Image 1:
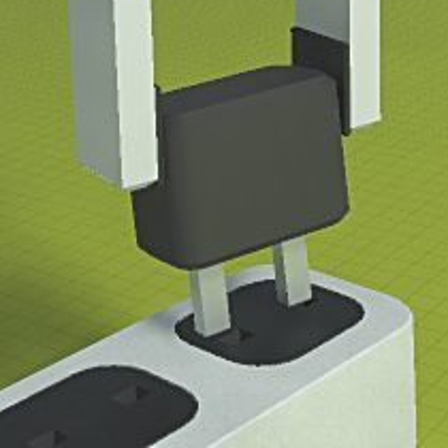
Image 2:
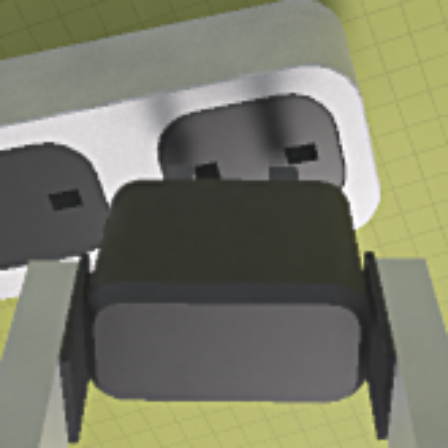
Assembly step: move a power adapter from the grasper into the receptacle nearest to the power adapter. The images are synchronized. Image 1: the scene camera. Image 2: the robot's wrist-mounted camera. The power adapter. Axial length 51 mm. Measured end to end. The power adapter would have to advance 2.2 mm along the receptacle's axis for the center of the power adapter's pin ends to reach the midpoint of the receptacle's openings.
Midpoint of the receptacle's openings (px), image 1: (269, 319)
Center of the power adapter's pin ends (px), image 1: (254, 316)
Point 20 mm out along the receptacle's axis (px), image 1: (265, 233)
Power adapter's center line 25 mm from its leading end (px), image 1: (241, 205)
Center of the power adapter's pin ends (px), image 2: (232, 173)
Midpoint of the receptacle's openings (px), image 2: (252, 163)
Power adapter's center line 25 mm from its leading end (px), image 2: (229, 247)
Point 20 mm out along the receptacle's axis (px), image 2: (254, 227)
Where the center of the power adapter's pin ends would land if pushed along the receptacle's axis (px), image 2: (232, 166)
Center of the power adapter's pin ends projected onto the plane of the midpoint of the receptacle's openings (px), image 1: (255, 325)

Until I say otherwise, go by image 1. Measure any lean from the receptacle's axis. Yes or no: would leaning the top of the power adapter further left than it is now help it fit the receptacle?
no

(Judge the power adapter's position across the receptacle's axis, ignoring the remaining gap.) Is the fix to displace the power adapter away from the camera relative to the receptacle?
Yes

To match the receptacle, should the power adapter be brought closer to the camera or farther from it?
Farther

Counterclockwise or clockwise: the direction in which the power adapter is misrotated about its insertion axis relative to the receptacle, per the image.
clockwise

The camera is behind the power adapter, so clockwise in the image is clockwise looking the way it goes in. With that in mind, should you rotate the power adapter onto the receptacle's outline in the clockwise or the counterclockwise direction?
Rotate it in the counterclockwise direction.

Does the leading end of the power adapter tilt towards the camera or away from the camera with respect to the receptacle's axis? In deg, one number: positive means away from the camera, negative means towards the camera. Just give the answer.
-3

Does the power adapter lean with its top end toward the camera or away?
away

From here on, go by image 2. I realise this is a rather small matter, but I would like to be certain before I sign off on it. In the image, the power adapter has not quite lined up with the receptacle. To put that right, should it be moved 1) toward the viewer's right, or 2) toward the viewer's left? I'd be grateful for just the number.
1
